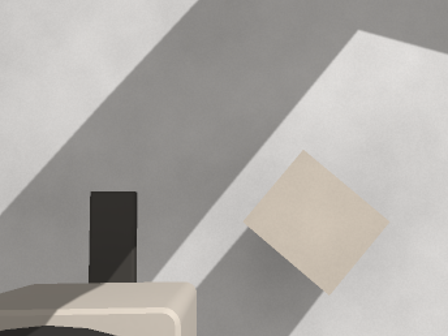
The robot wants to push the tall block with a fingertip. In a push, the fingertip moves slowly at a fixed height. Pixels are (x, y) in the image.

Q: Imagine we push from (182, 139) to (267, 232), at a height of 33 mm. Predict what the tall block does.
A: It slides, and turns counterclockwise by about 30° (seen from above).
